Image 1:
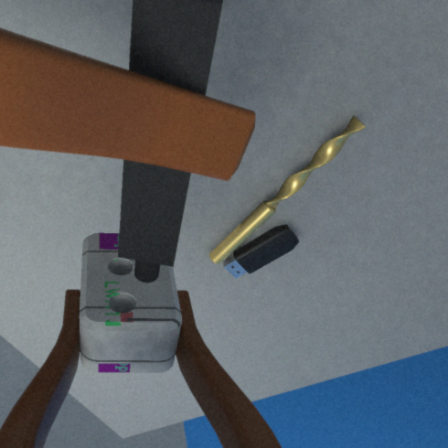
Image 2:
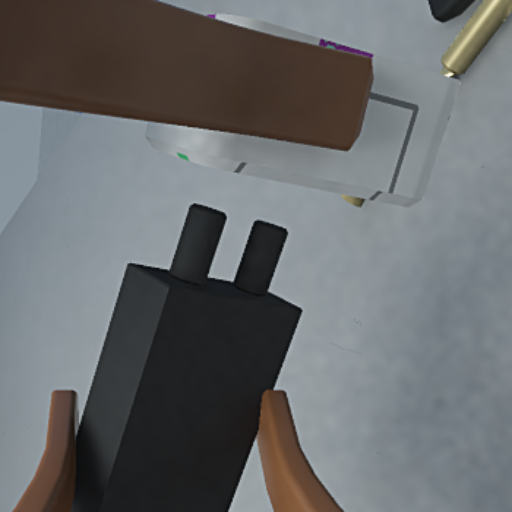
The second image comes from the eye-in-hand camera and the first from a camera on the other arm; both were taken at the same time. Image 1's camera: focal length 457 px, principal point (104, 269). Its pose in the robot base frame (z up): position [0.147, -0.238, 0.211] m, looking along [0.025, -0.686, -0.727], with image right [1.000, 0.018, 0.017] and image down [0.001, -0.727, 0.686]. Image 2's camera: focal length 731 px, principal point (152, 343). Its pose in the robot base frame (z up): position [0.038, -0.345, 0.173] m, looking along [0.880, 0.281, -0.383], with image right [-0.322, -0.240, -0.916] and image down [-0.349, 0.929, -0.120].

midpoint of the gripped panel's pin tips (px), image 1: (150, 255)
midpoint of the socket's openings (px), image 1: (121, 283)
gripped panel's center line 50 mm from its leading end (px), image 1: (170, 101)
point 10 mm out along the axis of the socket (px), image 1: (122, 259)
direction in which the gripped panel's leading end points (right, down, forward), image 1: [-0.02, 0.69, 0.73]
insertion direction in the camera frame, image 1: [-0.02, 0.75, 0.66]
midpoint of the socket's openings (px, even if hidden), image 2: (260, 174)
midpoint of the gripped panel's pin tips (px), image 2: (241, 216)
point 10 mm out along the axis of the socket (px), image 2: (246, 229)
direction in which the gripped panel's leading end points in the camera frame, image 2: [0.29, -0.92, -0.26]
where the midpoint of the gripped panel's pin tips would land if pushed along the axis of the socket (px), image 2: (253, 170)
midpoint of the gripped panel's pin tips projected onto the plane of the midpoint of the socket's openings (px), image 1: (148, 277)
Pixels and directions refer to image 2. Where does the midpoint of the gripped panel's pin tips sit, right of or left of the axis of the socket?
left
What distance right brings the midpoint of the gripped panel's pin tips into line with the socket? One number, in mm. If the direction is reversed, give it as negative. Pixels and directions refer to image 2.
1.5
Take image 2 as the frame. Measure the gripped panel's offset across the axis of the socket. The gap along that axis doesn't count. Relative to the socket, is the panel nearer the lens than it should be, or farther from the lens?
Farther
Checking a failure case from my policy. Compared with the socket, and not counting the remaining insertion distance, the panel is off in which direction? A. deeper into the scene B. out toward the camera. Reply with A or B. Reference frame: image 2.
A
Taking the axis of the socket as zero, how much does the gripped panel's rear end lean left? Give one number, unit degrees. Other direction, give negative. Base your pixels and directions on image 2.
4
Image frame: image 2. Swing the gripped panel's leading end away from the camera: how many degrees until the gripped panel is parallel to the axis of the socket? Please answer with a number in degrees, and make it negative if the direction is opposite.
-2
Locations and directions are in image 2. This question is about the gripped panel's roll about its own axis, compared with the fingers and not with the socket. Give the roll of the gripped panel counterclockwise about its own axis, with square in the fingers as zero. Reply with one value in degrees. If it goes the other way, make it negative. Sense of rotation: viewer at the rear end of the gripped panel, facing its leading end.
-31
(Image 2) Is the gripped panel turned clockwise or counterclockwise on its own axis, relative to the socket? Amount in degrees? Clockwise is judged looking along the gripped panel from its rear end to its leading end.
clockwise, 13°
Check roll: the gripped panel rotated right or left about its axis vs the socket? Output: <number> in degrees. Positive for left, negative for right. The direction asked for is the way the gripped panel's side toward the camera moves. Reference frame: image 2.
-13
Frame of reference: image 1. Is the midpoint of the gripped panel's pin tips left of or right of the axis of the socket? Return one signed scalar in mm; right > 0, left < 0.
8.4
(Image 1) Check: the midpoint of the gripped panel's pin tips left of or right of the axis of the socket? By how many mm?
right, 8.4 mm
